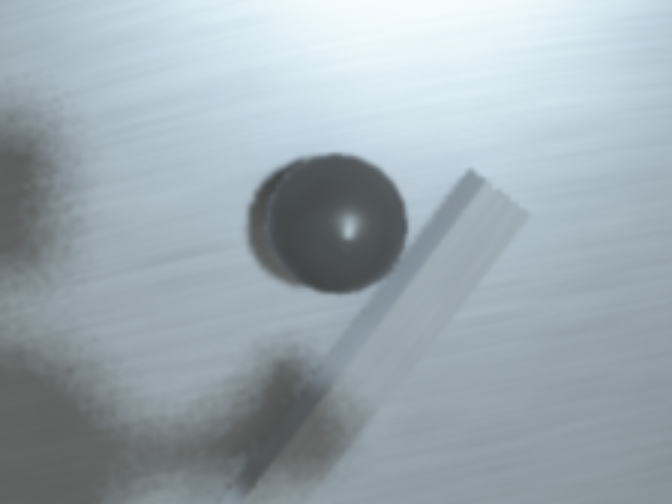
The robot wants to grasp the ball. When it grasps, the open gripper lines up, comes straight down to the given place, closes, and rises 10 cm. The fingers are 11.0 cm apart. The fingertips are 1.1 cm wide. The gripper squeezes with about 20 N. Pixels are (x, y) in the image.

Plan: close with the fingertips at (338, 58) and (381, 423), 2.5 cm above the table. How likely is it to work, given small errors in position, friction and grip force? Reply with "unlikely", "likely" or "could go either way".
could go either way
